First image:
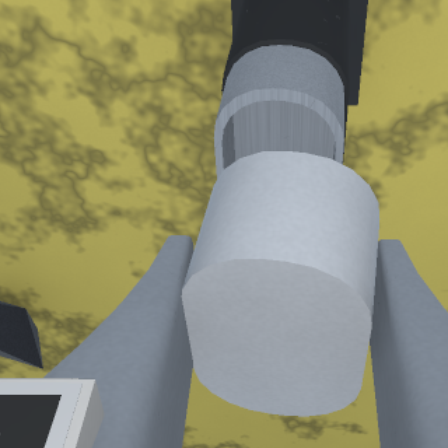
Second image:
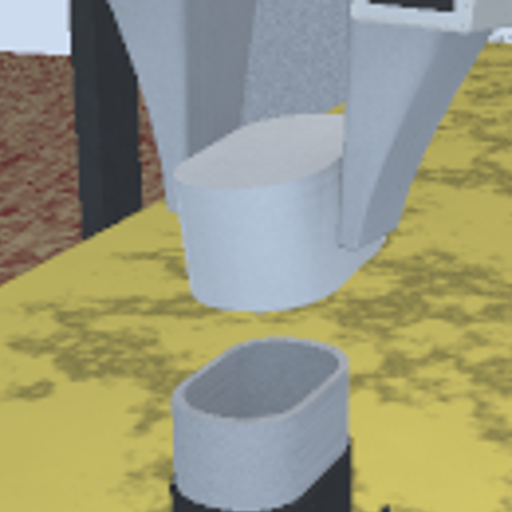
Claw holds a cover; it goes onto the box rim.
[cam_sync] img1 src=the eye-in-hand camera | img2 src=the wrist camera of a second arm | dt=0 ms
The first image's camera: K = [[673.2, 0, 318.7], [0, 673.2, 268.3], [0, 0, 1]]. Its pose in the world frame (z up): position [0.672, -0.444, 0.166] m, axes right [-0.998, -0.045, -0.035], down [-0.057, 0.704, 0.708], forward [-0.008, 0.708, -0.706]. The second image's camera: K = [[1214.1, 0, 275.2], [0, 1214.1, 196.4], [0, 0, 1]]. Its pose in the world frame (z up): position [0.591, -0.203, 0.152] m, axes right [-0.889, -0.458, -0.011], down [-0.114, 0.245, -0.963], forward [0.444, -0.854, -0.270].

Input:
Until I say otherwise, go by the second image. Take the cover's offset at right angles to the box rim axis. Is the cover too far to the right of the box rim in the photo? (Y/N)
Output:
Y
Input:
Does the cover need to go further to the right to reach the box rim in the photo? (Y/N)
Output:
N
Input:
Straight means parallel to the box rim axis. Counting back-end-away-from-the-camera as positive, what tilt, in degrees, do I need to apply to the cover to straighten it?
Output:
3 degrees
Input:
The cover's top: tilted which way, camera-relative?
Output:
Toward the camera.
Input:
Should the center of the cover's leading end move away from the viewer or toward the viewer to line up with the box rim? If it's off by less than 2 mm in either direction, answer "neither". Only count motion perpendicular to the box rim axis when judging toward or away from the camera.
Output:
neither
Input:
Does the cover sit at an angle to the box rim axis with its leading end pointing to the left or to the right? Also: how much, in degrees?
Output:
Right, 6°
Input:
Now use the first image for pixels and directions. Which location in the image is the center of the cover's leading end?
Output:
(295, 245)
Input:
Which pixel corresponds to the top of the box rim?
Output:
(278, 178)
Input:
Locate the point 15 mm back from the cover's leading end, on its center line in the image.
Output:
(281, 322)
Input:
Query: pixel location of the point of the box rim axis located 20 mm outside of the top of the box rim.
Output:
(269, 254)
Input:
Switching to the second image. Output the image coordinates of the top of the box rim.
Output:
(263, 377)
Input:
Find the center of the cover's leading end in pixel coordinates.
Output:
(291, 262)
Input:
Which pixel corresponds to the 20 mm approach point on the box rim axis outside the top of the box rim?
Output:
(261, 264)
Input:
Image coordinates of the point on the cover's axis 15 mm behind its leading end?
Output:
(280, 176)
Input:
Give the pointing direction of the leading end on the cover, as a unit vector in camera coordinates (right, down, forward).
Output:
[0.12, 0.94, 0.32]
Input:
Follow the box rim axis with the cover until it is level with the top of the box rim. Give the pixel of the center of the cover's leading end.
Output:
(292, 376)
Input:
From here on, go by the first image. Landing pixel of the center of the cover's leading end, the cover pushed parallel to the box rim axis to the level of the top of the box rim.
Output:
(301, 168)
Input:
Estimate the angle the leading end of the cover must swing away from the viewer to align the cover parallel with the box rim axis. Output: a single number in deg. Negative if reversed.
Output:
6
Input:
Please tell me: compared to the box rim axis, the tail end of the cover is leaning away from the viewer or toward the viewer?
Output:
Away
